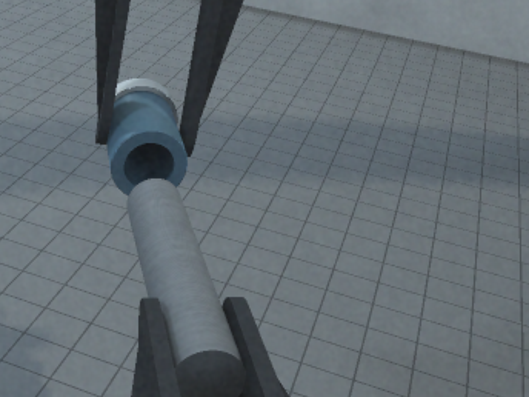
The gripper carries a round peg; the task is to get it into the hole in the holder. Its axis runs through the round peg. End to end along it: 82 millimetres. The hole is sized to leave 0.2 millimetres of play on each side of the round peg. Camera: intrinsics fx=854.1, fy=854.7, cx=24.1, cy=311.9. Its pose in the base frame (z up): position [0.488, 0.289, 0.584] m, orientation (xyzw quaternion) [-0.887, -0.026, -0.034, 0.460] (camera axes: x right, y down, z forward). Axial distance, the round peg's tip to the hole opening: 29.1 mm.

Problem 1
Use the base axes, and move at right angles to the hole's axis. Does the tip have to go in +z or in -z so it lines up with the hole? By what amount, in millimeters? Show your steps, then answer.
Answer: Move right ≈ 1.2 mm, along [0.93, 0.00, 0.37]
Move away from the camera ≈ 2.8 mm, along [0.37, 0.00, -0.93]
z: 1.2 × 0.37 + 2.8 × -0.93 = -2.2 mm
Final answer: -z, 2.2 mm
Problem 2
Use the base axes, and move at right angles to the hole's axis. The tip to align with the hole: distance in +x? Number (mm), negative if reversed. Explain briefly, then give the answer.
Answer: Move right ≈ 1.2 mm, along [0.93, 0.00, 0.37]
Move away from the camera ≈ 2.8 mm, along [0.37, 0.00, -0.93]
x: 1.2 × 0.93 + 2.8 × 0.37 = 2.2 mm
Final answer: 2.2
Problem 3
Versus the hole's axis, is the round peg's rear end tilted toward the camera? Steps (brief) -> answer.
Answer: Tip at (153, 203)
50 mm back along its center line: (182, 296)
If it were straight, that would be at (177, 304)
The difference has a component of 6.1 px toward the camera
At about 3.52 px/mm, that's 6.1 / 3.52 = 1.7 mm
Its rear end leans asin(1.7 / 50) = 2° that way, so its tip points away from the camera
Final answer: Yes
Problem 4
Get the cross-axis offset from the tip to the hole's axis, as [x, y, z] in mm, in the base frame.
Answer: [2.1, 0.0, -2.2]
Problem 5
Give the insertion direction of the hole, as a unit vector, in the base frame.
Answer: [0.00, 1.00, 0.00]
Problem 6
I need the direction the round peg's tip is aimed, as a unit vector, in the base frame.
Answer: [-0.01, 1.00, -0.04]
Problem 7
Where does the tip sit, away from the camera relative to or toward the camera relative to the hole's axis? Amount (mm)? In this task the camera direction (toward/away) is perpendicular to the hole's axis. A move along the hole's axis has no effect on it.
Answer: Toward, 2.8 mm
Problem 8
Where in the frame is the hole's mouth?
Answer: (149, 166)
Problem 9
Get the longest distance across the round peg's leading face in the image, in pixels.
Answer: 55 px
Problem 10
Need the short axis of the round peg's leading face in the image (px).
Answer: 48 px
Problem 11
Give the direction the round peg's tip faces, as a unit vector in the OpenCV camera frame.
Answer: [0.00, -0.54, 0.84]
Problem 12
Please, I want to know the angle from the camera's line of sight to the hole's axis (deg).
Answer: 26 degrees
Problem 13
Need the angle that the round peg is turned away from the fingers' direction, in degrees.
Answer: 3 degrees
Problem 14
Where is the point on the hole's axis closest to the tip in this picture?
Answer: (160, 211)
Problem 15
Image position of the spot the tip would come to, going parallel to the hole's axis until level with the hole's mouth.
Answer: (143, 159)
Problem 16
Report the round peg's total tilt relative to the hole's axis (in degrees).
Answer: 3 degrees
